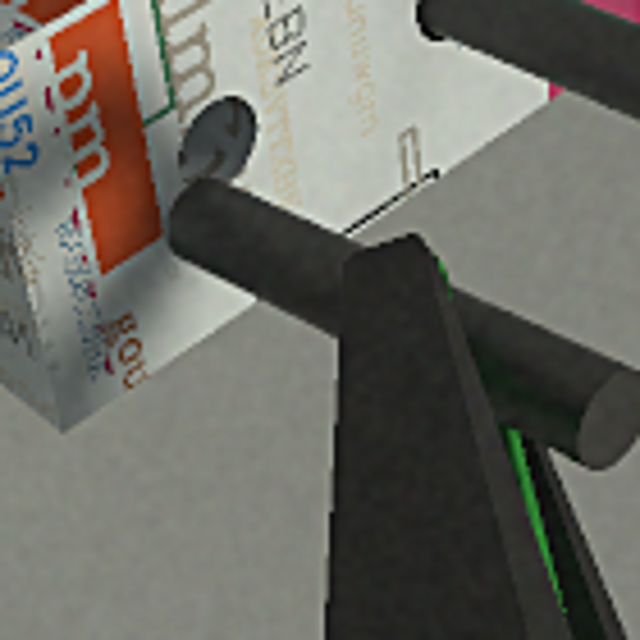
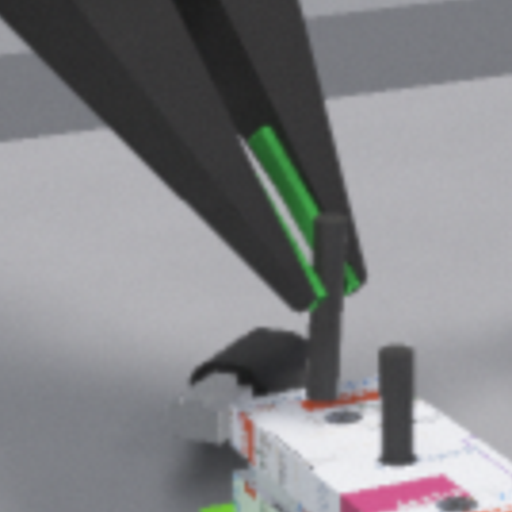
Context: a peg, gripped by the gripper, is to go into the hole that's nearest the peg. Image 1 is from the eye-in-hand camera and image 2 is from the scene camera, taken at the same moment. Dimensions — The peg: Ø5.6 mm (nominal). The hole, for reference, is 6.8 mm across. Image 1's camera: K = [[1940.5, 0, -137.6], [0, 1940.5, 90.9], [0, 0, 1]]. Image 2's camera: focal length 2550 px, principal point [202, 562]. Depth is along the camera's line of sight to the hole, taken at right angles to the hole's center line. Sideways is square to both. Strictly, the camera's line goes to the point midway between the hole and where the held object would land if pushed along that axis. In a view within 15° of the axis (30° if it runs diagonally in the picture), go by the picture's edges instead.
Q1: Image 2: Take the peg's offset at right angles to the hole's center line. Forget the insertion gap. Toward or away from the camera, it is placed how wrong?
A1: Too far away from the camera

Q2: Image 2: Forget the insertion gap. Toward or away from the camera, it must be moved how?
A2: Toward the camera

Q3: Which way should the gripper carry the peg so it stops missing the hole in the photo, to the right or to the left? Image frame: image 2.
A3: It should carry it to the right.

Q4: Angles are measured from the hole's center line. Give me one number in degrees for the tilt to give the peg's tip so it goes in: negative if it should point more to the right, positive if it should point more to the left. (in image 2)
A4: -5°
